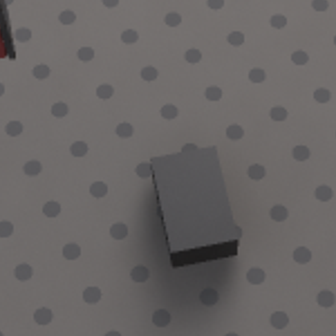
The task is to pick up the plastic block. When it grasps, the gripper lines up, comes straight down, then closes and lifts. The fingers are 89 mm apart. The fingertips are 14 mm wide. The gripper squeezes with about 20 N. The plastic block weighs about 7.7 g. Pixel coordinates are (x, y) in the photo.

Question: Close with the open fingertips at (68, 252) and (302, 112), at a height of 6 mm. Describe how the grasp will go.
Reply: It's held firmly, and lifts cleanly.
